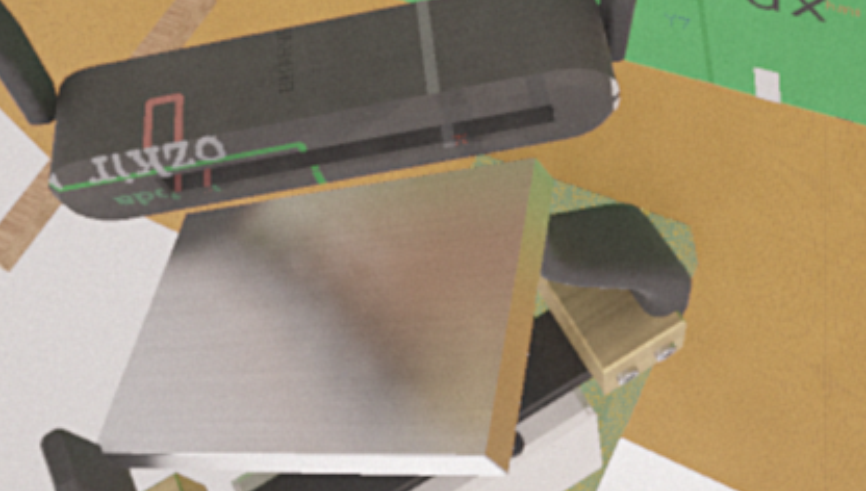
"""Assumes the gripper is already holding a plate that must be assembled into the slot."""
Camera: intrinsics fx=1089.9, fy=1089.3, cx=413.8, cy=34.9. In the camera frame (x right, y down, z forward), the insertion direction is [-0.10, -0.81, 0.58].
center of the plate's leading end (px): (352, 196)
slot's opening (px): (356, 152)
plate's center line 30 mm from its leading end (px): (292, 406)
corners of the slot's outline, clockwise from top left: (159, 179), (552, 106), (556, 125), (173, 196)
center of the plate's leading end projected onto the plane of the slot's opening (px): (347, 121)

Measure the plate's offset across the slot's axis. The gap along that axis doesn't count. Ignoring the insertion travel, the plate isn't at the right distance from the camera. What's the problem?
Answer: It's too close to the camera.

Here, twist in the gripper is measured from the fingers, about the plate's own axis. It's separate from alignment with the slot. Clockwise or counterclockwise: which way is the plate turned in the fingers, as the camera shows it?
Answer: counterclockwise

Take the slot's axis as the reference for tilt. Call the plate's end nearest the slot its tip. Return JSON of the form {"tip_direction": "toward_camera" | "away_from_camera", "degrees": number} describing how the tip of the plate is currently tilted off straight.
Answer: {"tip_direction": "away_from_camera", "degrees": 3}

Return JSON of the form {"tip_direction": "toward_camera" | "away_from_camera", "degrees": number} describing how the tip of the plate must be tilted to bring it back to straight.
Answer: {"tip_direction": "toward_camera", "degrees": 3}

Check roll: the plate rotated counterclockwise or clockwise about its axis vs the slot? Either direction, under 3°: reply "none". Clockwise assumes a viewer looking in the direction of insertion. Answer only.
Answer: counterclockwise

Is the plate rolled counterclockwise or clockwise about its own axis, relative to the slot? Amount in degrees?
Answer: counterclockwise, 22°
